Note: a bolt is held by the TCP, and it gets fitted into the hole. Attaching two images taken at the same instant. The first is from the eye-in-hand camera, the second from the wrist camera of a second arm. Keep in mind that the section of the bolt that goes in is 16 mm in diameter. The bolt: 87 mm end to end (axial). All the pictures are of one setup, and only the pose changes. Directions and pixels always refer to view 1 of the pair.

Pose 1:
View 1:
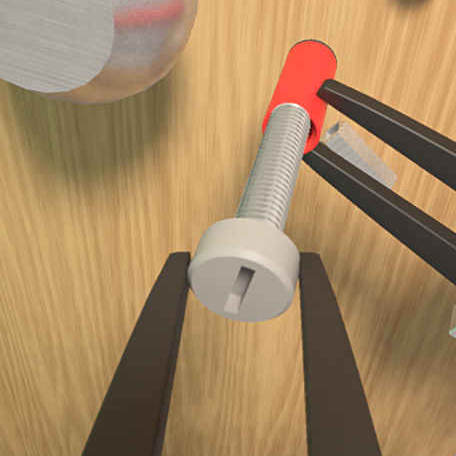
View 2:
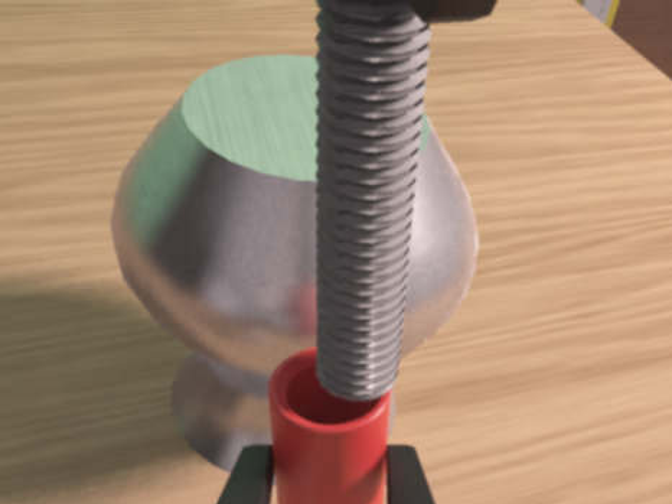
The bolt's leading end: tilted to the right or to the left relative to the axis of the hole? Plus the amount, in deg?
Left, 0.4 degrees
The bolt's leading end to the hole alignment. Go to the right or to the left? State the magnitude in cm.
Right, 0.15 cm
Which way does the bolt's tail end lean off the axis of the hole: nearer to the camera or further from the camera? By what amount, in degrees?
Nearer, 1.0 degrees

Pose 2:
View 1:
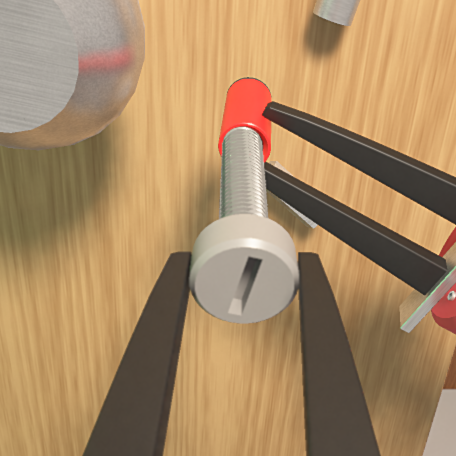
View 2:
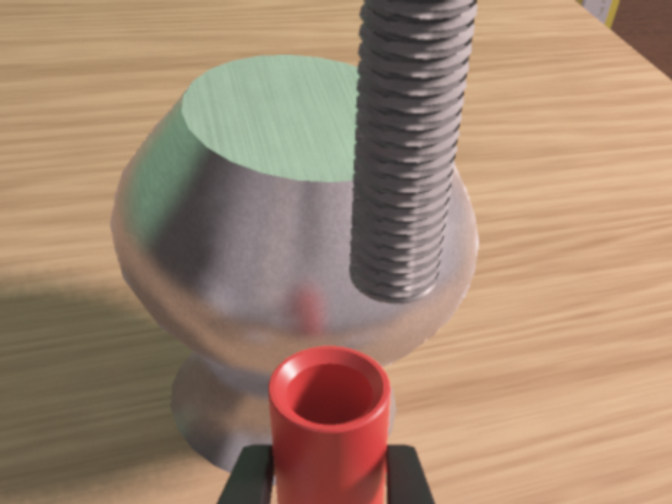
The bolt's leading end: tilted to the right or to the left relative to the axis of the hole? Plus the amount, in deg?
Left, 3.0 degrees
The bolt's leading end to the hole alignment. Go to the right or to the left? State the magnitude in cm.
Right, 0.11 cm
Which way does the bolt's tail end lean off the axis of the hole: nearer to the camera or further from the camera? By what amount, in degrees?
Nearer, 0.4 degrees
